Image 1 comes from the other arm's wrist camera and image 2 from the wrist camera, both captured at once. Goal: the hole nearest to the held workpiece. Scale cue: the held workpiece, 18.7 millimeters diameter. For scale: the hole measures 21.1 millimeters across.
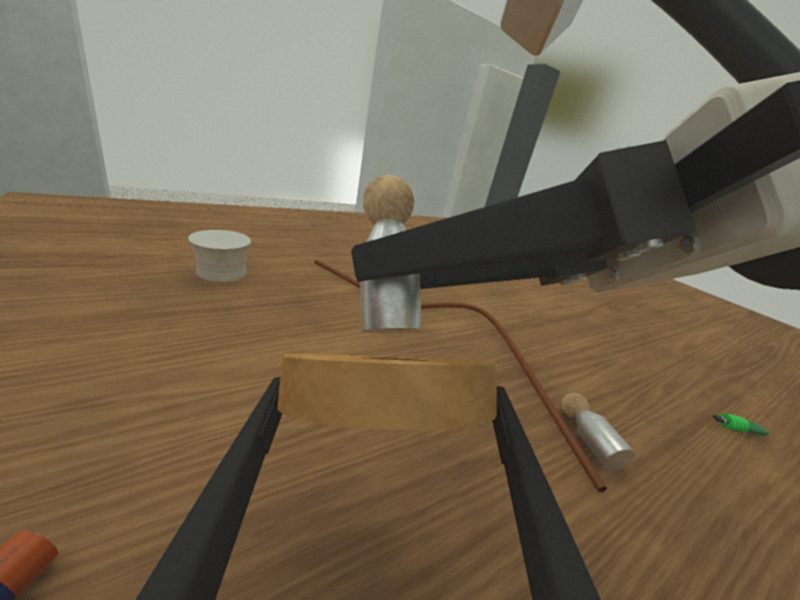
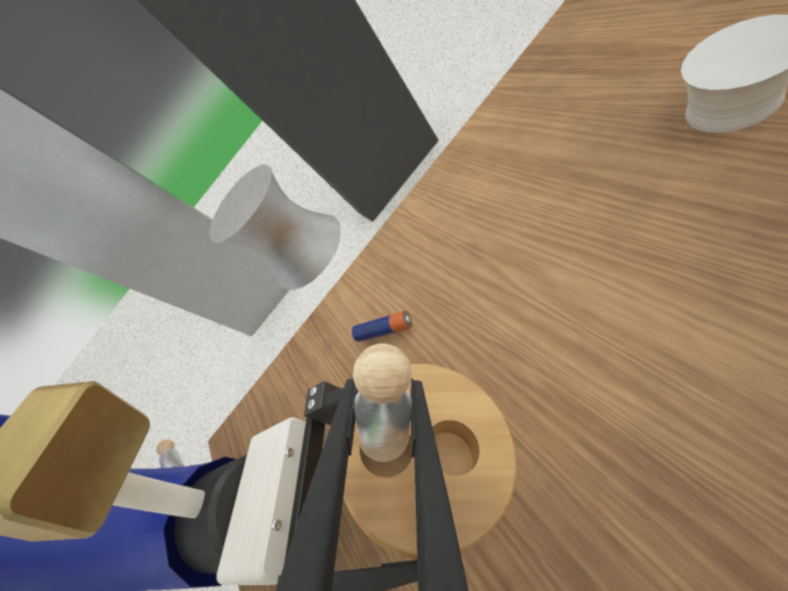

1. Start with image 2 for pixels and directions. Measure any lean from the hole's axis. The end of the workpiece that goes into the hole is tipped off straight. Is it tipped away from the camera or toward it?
toward
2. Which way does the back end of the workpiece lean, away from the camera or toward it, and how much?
Away from the camera, 4 degrees.
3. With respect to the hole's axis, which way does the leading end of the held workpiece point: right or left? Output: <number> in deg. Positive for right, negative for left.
0
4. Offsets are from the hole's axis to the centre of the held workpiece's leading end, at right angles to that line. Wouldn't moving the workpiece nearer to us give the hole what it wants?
Yes
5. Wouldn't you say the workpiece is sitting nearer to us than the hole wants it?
No
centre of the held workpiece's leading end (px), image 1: [391, 331]
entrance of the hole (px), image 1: [394, 359]
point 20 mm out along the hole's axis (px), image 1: [397, 294]
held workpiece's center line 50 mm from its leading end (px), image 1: [388, 179]
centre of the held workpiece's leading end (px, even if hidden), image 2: [383, 436]
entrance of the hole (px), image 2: [386, 447]
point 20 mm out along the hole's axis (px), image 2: [386, 428]
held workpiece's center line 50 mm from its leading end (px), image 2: [382, 356]
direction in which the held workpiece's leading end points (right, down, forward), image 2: [-0.01, 0.72, 0.69]
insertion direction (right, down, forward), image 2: [-0.02, 0.68, 0.74]
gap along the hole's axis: 8 mm
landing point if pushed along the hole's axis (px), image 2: [383, 443]
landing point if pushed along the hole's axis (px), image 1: [390, 359]
